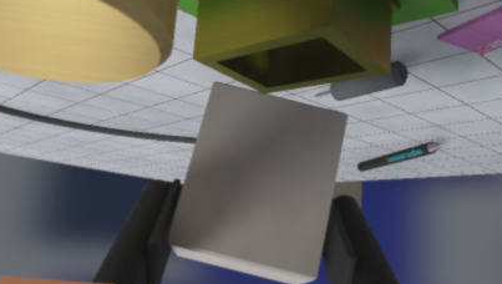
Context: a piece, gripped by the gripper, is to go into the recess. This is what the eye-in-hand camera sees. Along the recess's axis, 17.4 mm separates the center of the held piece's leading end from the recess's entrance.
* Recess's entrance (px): [290, 66]
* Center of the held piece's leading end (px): [275, 114]
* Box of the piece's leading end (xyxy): [216, 81, 345, 143]
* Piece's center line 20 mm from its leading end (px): [260, 176]
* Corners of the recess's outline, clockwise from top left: [215, 61], [322, 36], [368, 70], [267, 88]
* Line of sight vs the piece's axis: 67 degrees
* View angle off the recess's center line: 69 degrees
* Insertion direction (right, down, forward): [0.08, -0.98, 0.17]
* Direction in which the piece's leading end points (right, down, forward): [0.23, -0.93, 0.30]
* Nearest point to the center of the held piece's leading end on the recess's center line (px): [287, 119]
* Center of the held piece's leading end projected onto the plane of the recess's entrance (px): [279, 60]
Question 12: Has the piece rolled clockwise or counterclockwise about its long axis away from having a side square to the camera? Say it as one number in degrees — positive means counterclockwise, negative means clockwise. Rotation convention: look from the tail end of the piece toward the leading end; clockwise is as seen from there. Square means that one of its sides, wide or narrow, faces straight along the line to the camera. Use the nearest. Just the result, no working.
-1
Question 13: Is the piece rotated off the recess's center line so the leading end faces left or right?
Right
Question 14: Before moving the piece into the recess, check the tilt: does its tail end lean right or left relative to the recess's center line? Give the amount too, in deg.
9 degrees left
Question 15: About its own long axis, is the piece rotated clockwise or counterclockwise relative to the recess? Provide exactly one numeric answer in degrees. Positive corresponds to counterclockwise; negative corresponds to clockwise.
-41
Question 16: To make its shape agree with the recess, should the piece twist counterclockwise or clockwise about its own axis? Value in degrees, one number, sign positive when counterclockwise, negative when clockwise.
+41
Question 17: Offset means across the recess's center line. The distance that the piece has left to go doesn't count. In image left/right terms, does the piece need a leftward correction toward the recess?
No
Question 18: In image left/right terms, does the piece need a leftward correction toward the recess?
No
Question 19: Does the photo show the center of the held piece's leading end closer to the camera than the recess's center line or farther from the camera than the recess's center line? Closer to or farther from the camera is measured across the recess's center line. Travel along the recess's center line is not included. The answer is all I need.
Closer
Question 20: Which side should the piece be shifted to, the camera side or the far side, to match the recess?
The far side, 4.3 mm.
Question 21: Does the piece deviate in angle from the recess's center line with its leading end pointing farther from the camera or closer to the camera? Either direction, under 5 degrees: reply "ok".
Farther
